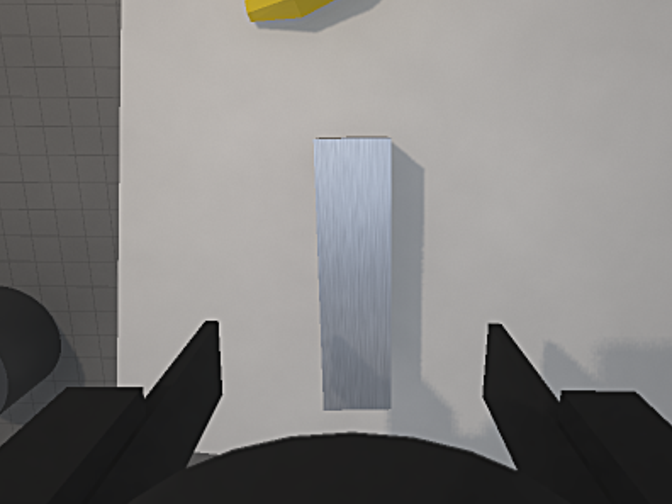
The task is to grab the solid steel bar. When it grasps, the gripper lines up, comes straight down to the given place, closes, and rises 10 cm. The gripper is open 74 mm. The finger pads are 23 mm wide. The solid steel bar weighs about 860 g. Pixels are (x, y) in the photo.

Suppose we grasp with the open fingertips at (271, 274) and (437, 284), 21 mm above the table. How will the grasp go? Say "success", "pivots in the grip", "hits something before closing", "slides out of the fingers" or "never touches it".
success
